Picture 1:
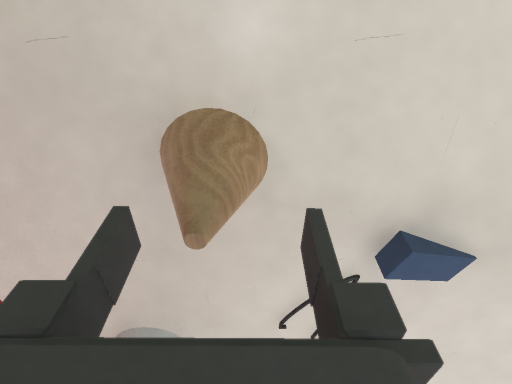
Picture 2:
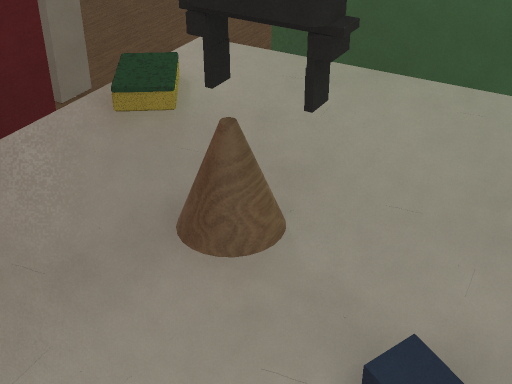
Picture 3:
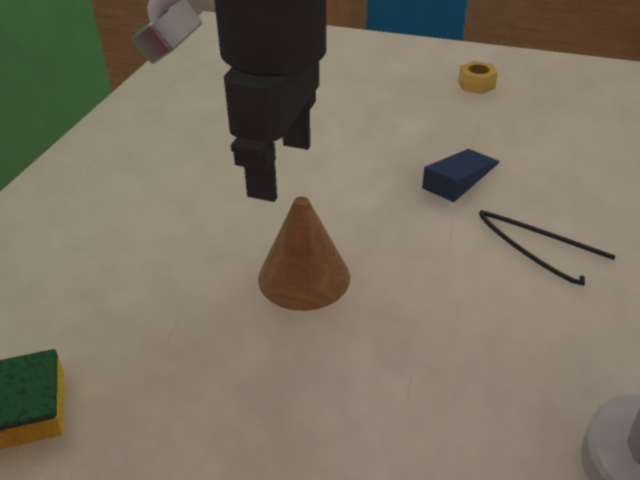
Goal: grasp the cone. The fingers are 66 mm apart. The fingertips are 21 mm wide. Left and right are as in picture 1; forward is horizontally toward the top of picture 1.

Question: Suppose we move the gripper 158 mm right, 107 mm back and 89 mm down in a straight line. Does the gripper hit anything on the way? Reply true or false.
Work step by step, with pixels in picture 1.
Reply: Path of the gripper's tip: [219, 227] to [420, 247]
Height above the table: 91 mm to 2 mm
After 31 mm, a finger hits the cone at [206, 245].
Answer: true
